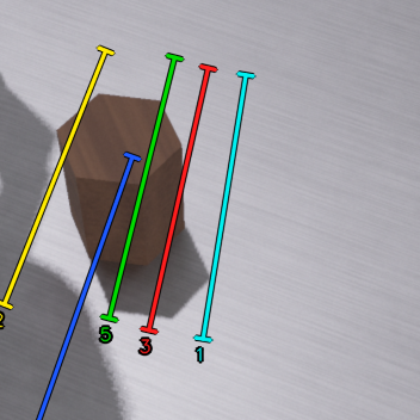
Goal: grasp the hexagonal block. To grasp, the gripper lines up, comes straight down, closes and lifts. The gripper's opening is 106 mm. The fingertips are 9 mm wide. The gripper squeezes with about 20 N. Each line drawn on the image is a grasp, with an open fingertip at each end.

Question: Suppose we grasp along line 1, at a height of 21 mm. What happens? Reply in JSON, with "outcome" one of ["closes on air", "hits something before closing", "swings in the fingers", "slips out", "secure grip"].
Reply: {"outcome": "closes on air"}
